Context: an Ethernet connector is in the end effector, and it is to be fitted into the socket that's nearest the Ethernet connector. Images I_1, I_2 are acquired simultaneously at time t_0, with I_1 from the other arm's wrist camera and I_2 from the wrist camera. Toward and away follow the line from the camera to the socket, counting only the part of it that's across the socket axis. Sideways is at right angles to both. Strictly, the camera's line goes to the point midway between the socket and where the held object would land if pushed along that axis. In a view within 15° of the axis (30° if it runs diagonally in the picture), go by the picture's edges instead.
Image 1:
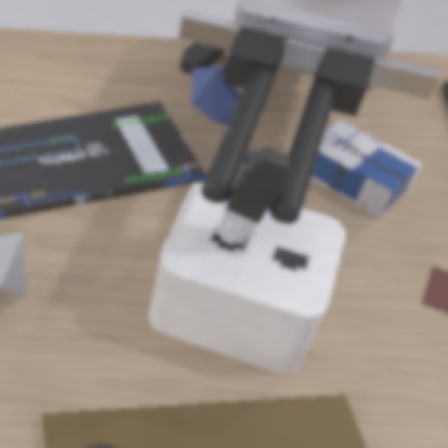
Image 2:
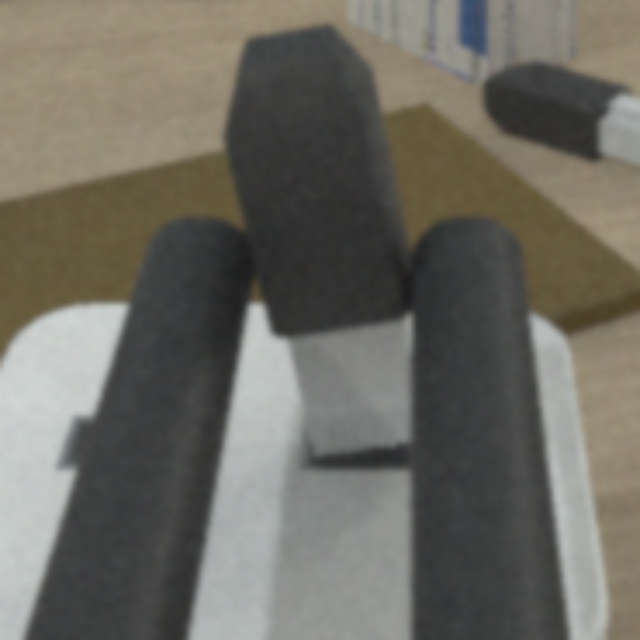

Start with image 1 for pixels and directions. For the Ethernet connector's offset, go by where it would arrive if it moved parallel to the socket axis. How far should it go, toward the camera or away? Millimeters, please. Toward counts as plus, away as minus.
+0.9 mm
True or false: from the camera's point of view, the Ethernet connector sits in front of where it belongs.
False
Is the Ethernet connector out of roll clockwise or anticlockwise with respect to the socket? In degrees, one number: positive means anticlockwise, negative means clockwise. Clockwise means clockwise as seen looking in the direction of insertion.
0
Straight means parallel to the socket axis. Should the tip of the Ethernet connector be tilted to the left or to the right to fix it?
The tip should be tilted to the right.
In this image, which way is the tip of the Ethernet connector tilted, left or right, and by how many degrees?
Left, 11 degrees
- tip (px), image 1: [229, 232]
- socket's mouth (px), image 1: [229, 239]
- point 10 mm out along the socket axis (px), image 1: [234, 221]
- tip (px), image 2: [373, 427]
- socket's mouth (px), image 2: [368, 442]
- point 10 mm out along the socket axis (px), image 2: [367, 357]
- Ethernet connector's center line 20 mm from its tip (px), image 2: [334, 255]
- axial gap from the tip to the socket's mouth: 2.4 mm
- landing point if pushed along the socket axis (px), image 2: [373, 448]
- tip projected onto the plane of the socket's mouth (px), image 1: [228, 237]
